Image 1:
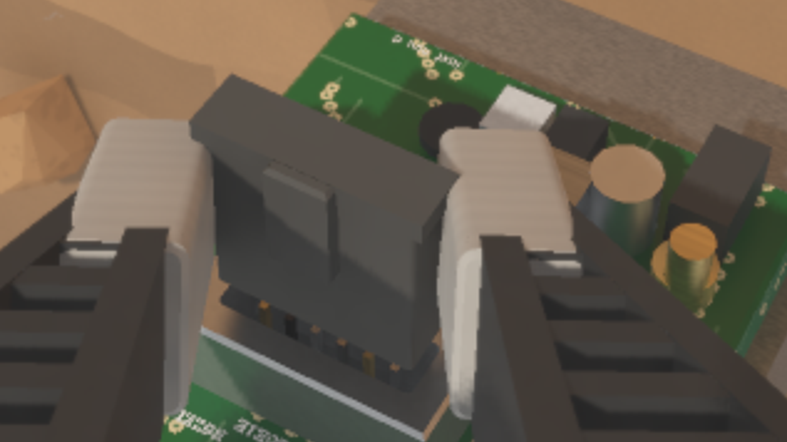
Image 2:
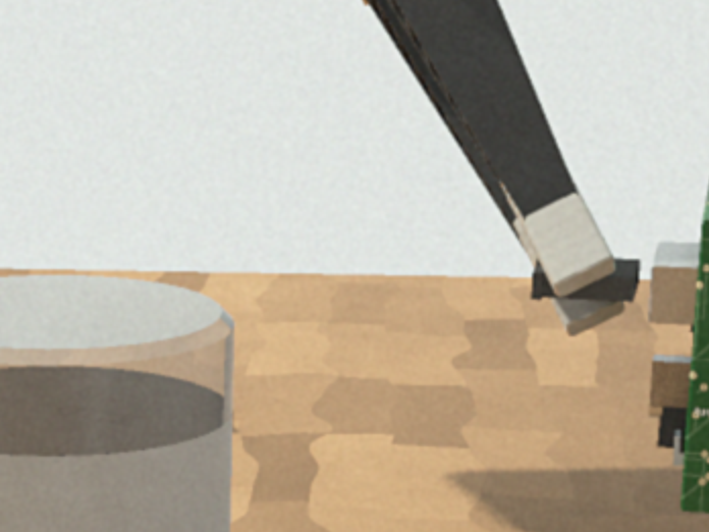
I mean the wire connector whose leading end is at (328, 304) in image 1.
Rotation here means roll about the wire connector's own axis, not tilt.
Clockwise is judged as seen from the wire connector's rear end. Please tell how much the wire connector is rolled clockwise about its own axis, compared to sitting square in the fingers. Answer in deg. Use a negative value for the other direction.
+30
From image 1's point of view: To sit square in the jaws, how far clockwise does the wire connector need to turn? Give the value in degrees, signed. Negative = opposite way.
-30
